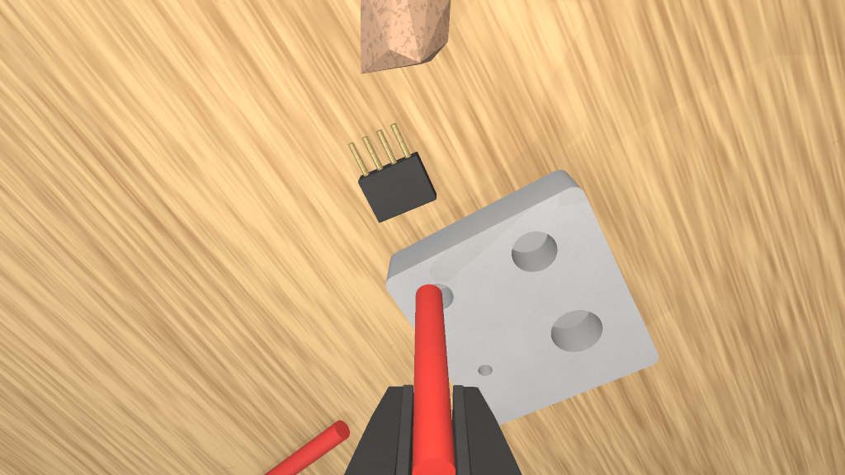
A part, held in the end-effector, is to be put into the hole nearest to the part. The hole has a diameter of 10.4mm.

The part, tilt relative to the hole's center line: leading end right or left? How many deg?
left, 1 degree
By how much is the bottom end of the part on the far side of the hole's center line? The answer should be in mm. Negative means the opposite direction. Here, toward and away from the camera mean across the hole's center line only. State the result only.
-5.7
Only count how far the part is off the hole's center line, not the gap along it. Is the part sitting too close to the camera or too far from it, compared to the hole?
Too close
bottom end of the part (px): (428, 295)
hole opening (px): (437, 298)
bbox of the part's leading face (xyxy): [415, 284, 442, 306]
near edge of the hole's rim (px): (437, 284)
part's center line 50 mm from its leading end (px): (432, 417)
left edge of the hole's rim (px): (422, 298)
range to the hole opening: 15.8 cm
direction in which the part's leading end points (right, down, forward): [0.00, -0.42, 0.91]
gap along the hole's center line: 7.6 mm
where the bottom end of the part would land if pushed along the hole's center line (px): (429, 283)
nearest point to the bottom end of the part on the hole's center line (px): (438, 310)
